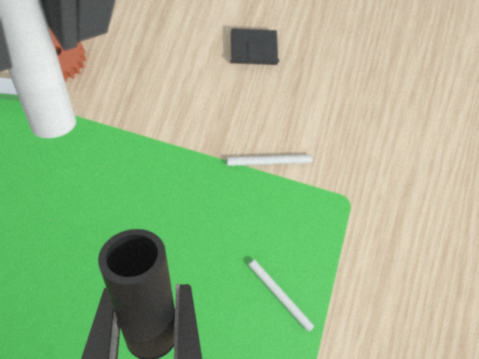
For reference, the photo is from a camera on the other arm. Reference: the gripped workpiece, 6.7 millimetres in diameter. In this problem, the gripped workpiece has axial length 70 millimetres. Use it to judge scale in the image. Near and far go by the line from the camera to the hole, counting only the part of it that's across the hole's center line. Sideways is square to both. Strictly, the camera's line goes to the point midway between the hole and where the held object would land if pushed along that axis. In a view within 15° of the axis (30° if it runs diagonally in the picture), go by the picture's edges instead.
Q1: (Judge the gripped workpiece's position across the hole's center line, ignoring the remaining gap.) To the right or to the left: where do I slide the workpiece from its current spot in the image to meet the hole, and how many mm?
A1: To the right, 6.1 mm

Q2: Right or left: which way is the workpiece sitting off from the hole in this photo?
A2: left

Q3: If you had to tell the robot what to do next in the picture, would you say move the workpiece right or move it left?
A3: I'd say move it right.

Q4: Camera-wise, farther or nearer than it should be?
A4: Farther

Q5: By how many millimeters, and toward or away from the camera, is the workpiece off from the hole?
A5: 9.1 mm away from the camera.

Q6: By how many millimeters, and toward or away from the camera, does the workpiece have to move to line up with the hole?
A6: 9.1 mm toward the camera.
